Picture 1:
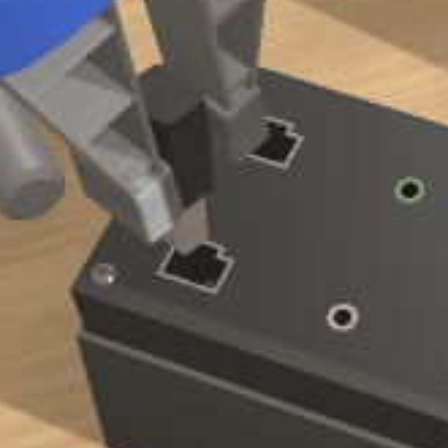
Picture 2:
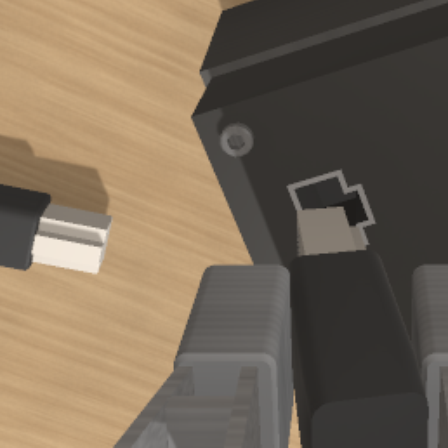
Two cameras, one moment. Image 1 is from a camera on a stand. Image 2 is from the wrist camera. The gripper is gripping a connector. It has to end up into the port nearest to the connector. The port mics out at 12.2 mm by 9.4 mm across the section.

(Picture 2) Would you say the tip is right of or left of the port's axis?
left

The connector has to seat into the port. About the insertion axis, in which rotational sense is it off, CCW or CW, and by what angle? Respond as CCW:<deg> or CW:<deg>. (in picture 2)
CW:18

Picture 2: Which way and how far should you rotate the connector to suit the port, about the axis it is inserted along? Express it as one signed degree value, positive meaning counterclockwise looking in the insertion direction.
+18°

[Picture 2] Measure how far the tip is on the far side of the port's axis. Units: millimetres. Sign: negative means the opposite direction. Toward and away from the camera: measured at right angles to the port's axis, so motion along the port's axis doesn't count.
-2.0

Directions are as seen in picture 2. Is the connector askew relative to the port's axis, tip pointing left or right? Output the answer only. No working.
left

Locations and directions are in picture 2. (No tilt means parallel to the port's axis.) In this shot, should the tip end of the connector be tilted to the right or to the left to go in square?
It should be tilted to the right.

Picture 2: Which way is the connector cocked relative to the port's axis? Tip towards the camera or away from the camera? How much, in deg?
away, 3°

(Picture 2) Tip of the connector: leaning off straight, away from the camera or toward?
Away
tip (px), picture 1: [177, 233]
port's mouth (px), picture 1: [195, 267]
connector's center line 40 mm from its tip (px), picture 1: [162, 97]
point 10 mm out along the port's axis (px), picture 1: [187, 241]
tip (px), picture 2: [320, 244]
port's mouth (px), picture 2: [328, 215]
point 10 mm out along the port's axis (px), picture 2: [325, 250]
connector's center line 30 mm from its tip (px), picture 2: [352, 384]
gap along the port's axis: 11.8 mm
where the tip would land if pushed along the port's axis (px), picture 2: [324, 203]
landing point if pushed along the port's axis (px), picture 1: [186, 263]
